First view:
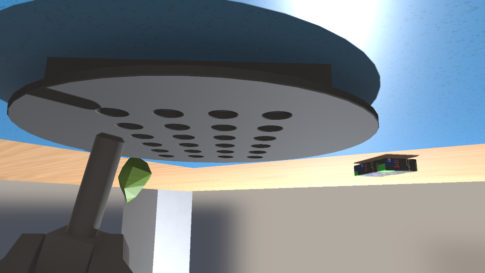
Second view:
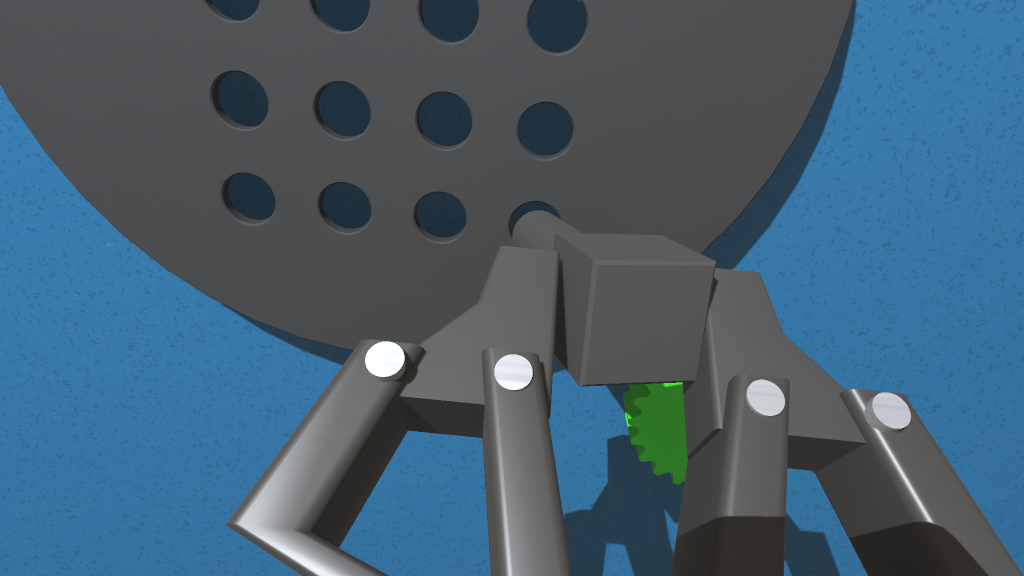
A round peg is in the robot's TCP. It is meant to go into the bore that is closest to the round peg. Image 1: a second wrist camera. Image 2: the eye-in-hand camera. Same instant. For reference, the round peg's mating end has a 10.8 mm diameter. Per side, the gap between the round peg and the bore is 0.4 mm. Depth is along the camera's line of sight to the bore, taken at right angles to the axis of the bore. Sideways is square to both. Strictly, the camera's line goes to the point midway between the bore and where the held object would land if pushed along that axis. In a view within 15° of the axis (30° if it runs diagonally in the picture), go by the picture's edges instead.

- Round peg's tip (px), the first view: (111, 135)
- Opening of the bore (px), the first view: (112, 112)
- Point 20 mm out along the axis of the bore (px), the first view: (107, 164)
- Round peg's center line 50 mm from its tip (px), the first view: (72, 263)
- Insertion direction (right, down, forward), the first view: [0.01, -0.98, 0.22]
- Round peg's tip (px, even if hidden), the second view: (535, 234)
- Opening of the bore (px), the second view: (535, 227)
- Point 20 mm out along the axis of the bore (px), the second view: (534, 262)
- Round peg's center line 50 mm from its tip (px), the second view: (632, 312)
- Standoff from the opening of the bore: 9 mm
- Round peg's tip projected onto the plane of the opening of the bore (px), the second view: (535, 220)
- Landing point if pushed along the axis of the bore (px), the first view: (114, 113)
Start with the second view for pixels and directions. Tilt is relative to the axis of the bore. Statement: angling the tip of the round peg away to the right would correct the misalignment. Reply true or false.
true
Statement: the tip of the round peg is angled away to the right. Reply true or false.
false
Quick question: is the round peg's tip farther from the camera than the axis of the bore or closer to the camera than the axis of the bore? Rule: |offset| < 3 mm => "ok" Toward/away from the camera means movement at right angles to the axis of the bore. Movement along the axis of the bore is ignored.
ok
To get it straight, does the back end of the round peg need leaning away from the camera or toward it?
Away from the camera
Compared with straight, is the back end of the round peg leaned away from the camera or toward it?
Toward the camera
